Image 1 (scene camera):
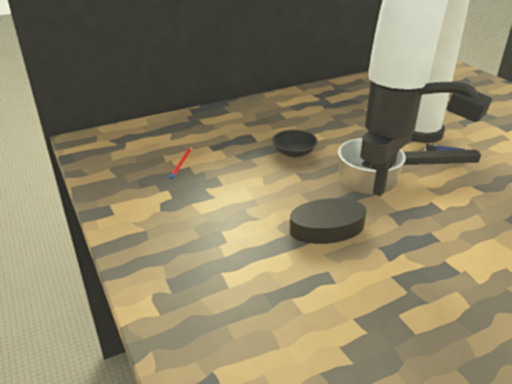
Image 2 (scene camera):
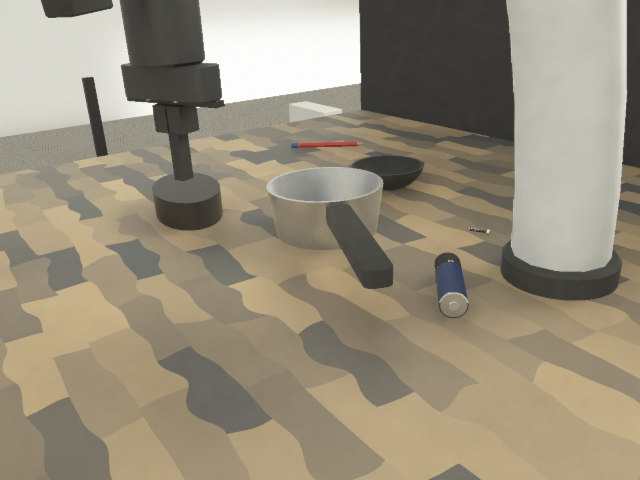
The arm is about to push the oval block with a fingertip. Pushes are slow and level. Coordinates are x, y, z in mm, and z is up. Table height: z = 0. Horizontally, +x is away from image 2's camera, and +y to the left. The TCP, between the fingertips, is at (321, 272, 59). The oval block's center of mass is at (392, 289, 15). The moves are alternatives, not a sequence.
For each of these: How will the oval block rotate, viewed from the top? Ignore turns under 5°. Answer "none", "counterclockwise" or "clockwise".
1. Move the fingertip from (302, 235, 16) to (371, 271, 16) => none
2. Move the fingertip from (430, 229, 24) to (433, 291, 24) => counterclockwise
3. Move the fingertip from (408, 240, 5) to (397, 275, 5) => none
